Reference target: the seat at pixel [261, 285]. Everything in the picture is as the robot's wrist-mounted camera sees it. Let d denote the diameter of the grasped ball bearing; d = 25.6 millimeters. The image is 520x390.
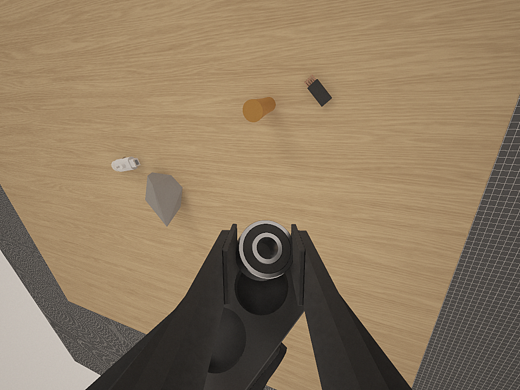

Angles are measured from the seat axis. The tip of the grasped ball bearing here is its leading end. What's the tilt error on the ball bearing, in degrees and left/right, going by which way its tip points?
14° left
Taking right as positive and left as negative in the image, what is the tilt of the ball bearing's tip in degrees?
-14°
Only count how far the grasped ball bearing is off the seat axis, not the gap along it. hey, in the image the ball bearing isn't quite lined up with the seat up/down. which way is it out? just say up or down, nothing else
up
